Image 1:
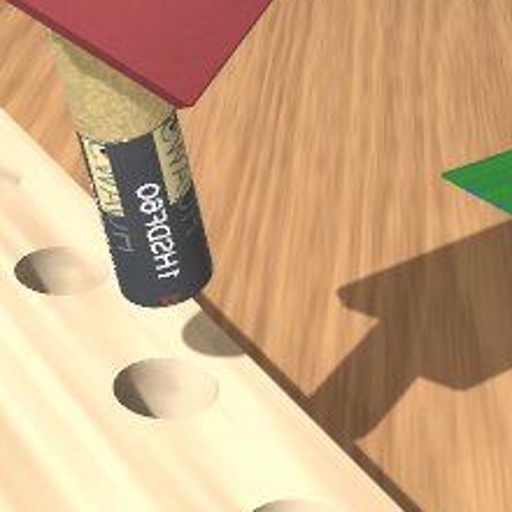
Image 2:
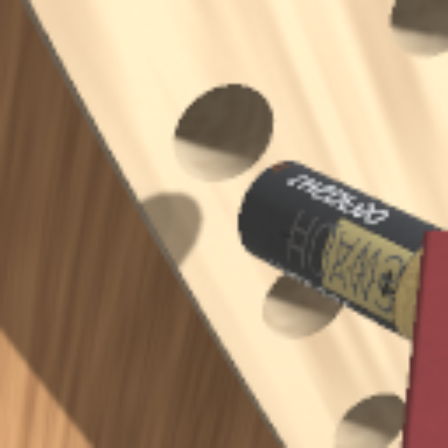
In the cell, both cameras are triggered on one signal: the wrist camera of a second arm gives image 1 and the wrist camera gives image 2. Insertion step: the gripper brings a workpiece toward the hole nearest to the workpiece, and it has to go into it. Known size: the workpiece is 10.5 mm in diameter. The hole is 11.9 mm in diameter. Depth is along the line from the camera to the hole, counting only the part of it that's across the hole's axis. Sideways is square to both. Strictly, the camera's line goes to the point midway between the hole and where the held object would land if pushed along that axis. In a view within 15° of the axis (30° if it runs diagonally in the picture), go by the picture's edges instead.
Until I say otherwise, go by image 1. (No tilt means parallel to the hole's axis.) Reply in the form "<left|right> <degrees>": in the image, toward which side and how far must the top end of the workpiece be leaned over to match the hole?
right 14
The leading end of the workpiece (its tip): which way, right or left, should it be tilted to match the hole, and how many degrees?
Left, 14°
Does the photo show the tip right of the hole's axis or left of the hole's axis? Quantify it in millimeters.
Left, 0.7 mm
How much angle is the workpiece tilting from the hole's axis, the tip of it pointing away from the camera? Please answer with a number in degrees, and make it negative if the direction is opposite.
9
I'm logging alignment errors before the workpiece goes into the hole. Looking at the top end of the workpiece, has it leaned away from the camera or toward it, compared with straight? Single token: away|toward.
toward
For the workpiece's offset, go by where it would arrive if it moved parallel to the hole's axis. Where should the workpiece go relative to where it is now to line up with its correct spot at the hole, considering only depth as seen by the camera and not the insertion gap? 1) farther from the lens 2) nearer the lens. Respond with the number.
2
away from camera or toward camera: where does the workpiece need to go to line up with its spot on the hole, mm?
toward camera, 2.1 mm
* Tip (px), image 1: (167, 278)
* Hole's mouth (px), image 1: (166, 387)
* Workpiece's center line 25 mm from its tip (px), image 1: (118, 89)
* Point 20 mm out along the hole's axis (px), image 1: (176, 229)
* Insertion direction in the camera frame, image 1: [-0.09, 0.93, 0.36]
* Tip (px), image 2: (275, 209)
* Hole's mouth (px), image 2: (224, 134)
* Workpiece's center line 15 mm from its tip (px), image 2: (378, 260)
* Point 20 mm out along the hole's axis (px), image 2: (303, 228)
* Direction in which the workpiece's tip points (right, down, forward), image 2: [-0.76, -0.31, 0.56]
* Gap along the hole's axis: 12.7 mm
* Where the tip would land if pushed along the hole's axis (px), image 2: (227, 151)
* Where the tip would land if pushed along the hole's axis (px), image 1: (160, 376)
